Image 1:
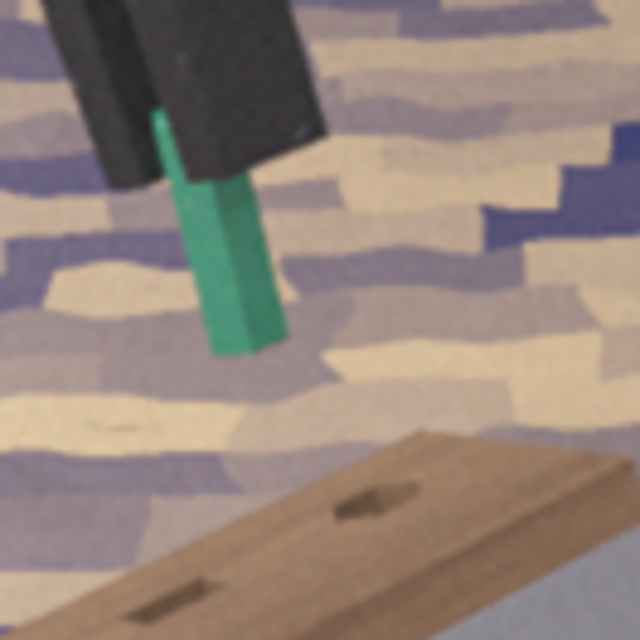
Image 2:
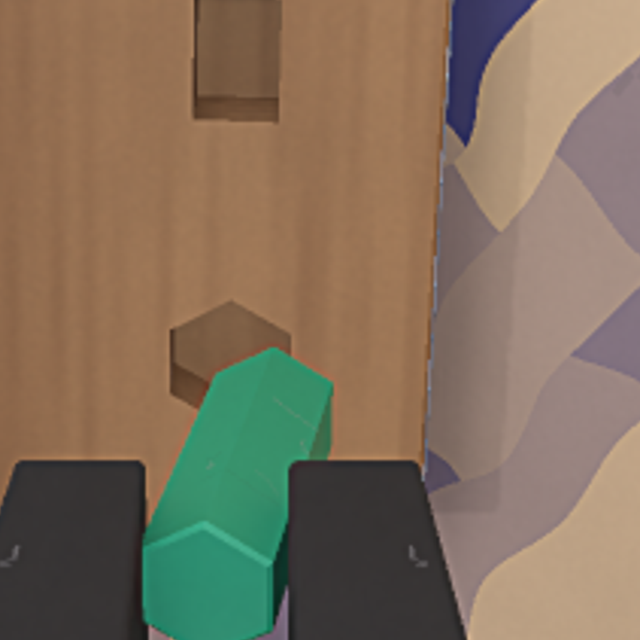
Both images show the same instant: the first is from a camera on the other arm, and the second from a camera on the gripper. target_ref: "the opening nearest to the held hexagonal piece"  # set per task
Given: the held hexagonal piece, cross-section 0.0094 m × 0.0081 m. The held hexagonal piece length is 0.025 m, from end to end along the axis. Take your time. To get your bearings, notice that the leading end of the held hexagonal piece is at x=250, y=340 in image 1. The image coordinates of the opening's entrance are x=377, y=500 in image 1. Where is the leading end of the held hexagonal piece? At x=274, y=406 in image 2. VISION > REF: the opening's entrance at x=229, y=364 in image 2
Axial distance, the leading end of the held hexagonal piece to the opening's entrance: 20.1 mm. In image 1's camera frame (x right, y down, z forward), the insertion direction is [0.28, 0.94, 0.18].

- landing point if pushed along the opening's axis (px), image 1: x=308, y=521
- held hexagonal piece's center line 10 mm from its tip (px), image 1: x=227, y=249
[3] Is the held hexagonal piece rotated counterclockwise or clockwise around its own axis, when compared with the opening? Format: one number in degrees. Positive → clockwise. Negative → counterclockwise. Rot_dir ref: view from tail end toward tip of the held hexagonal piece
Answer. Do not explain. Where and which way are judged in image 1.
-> -1
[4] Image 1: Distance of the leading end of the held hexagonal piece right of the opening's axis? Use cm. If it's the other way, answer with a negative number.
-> -0.74
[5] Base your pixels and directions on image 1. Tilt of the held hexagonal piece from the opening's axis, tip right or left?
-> left
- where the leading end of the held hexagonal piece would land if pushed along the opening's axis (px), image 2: x=281, y=290
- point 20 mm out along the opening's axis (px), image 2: x=217, y=486
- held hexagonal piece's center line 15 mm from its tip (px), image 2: x=235, y=511
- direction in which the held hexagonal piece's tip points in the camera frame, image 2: [0.17, -0.37, 0.91]
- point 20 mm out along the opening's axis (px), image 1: x=320, y=319
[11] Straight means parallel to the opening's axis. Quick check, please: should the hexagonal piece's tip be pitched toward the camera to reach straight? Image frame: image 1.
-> Yes
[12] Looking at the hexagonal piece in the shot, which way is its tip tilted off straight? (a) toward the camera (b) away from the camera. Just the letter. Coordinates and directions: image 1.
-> b
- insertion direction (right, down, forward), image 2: [0.03, -0.37, 0.93]
